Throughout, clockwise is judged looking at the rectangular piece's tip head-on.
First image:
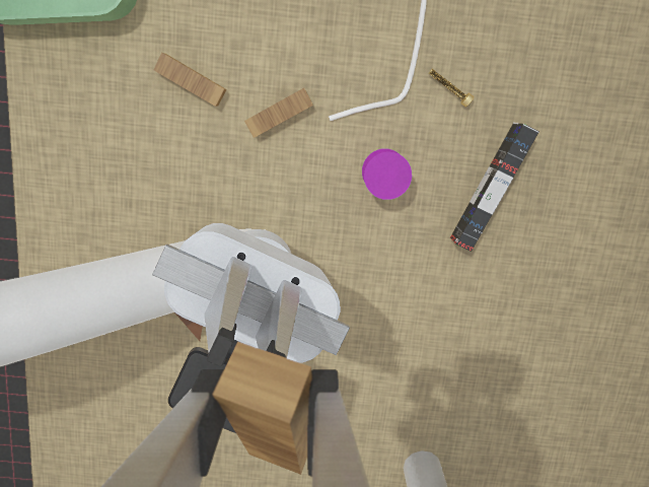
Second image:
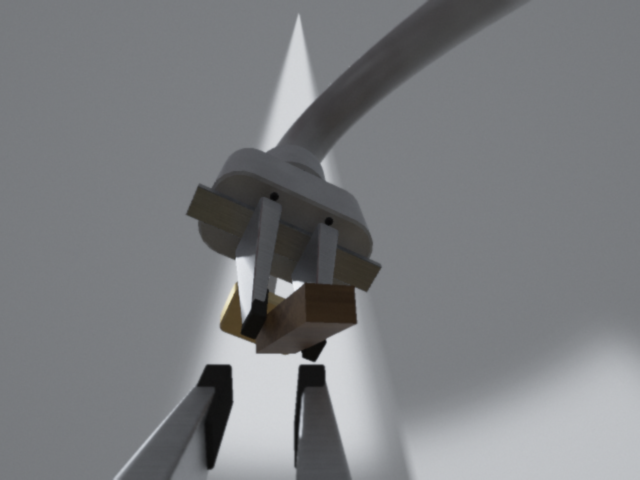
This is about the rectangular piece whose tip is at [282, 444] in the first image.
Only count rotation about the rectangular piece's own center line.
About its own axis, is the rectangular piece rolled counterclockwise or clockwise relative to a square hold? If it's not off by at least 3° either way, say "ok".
counterclockwise
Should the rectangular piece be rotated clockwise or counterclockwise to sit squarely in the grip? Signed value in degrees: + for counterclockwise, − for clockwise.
-20
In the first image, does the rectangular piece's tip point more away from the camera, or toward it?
away
